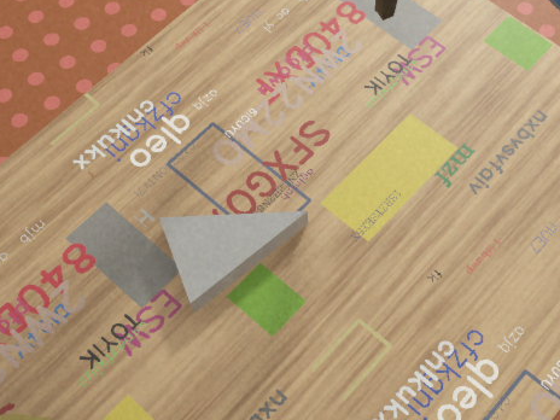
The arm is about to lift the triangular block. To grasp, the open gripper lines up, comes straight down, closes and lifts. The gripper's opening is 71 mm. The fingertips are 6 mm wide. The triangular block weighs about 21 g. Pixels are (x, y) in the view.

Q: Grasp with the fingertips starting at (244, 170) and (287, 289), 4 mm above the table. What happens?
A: It's held firmly, and lifts cleanly.
